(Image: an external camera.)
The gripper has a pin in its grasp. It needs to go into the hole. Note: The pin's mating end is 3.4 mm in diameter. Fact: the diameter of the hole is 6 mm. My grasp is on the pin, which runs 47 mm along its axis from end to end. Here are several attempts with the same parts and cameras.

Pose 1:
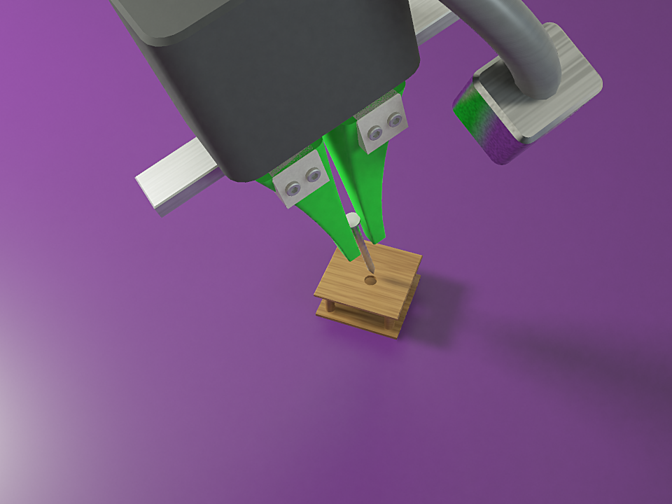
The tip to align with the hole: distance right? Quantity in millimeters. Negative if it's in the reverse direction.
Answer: -1
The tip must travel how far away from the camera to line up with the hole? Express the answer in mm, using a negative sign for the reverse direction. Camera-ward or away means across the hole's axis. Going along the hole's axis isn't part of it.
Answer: -2
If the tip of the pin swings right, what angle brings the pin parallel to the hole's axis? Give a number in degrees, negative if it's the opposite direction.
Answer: -12
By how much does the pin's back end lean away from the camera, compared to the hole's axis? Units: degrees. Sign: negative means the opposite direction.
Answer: -8
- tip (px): (373, 273)
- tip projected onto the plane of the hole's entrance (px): (373, 276)
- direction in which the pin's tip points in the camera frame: [0.24, 0.51, 0.83]

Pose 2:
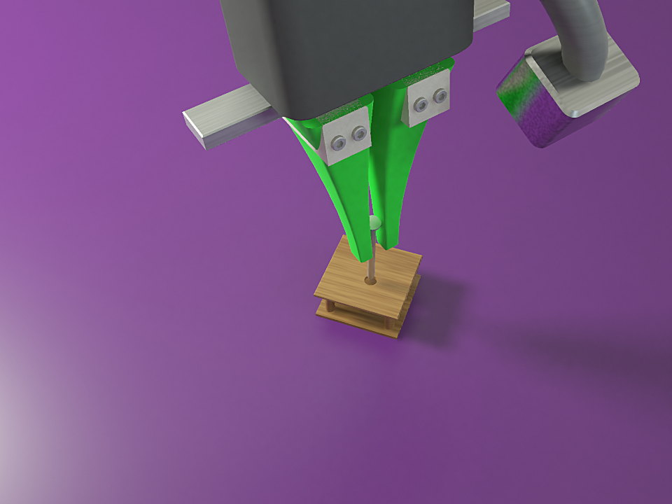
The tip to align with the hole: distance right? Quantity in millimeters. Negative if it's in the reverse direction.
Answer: 0
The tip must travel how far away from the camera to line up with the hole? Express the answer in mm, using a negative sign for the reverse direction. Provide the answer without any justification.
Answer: 1
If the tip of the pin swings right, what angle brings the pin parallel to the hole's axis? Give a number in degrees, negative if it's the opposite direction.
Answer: 1
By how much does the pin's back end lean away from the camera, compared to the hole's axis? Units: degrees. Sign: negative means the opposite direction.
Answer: -5
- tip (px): (370, 281)
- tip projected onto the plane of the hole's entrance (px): (370, 281)
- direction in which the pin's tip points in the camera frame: [0.03, 0.56, 0.83]

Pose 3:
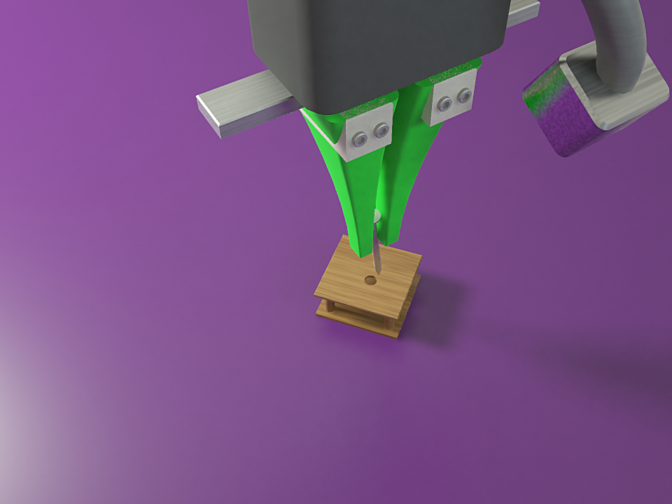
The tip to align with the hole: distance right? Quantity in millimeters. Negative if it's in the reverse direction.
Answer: -4
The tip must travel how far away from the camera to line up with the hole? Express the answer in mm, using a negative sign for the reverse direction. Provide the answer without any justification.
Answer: 3
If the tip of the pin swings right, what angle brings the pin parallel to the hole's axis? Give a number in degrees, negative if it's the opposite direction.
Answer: -4
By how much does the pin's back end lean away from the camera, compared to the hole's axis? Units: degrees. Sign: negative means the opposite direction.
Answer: -7
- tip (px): (378, 274)
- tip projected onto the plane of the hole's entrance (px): (378, 286)
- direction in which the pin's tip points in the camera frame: [0.11, 0.54, 0.83]

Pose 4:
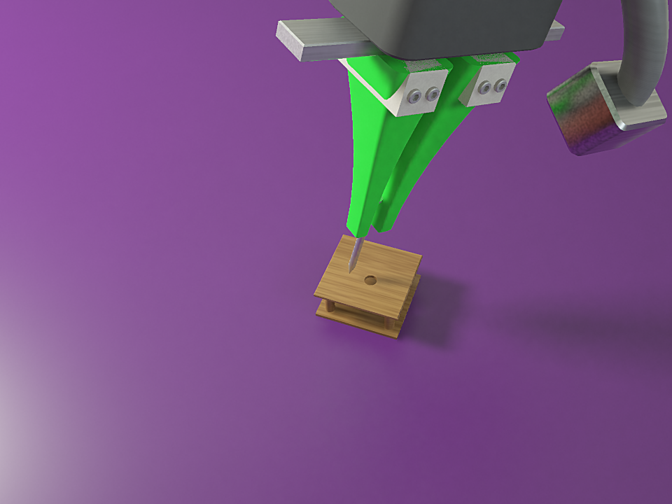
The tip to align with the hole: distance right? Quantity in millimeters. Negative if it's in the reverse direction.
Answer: 10
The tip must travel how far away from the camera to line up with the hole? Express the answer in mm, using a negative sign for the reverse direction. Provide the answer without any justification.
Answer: -2
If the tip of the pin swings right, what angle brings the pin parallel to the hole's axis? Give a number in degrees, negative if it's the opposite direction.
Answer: 14
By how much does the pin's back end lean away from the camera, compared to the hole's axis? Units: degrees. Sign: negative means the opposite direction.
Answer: 9
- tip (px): (349, 273)
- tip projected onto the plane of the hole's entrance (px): (349, 277)
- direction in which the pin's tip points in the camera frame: [-0.22, 0.73, 0.65]

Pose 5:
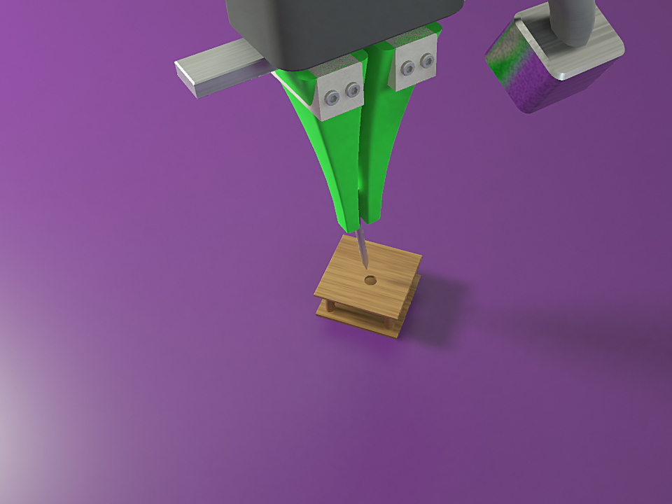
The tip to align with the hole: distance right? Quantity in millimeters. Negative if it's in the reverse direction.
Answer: 2
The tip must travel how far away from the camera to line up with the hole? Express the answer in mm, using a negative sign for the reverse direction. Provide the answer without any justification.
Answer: -1
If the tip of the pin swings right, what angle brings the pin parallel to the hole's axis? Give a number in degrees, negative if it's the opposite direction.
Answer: -9
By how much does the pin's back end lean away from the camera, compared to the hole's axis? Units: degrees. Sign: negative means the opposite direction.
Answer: 10
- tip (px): (366, 269)
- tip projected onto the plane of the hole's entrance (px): (366, 278)
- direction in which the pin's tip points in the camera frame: [0.17, 0.76, 0.63]

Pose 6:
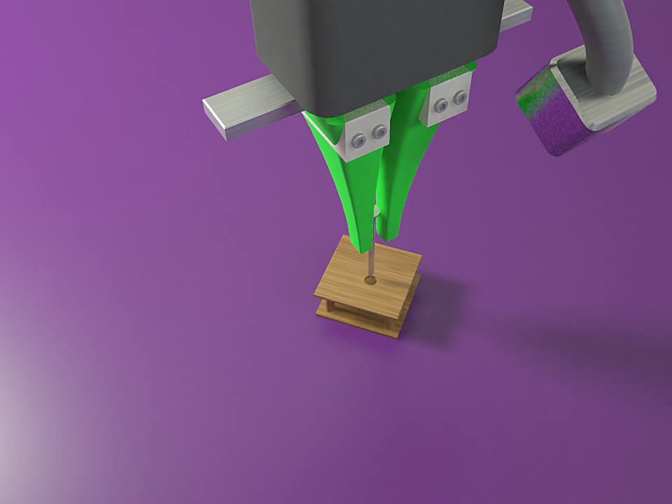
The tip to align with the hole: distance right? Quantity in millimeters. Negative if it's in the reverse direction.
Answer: 0
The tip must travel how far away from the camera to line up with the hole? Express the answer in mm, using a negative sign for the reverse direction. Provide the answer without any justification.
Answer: 0
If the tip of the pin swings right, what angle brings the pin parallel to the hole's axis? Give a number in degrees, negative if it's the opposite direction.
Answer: 0
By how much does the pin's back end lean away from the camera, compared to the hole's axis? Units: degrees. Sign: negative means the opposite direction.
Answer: 0
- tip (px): (370, 278)
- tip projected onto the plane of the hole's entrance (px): (370, 280)
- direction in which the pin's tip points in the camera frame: [0.03, 0.64, 0.77]

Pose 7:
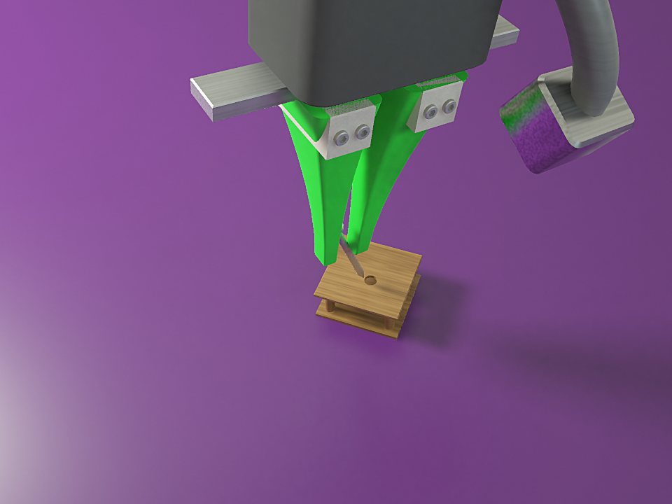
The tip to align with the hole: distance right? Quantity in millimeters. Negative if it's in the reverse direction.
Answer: 3
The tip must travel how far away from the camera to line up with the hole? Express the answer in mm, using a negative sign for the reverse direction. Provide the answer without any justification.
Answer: 1
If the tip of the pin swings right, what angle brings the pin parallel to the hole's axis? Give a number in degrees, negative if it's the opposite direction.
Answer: -15
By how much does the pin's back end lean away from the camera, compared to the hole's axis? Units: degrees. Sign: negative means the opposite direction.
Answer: -10
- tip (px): (363, 277)
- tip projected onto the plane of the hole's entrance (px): (363, 281)
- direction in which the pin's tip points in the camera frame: [0.29, 0.48, 0.83]

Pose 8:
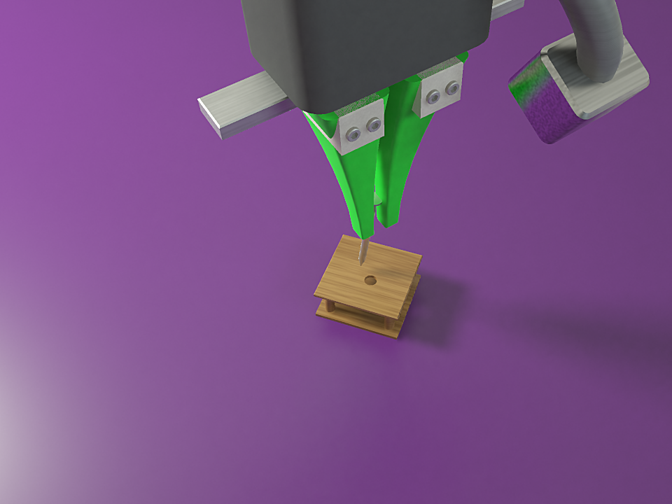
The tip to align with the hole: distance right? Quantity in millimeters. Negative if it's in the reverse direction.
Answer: 5
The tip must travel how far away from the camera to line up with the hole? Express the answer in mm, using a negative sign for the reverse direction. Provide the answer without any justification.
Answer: -7
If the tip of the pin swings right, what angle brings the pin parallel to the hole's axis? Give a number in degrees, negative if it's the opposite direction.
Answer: 7
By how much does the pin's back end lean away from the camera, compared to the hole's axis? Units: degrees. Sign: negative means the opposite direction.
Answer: 0
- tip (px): (360, 265)
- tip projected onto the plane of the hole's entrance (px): (360, 268)
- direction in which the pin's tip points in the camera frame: [-0.09, 0.63, 0.77]
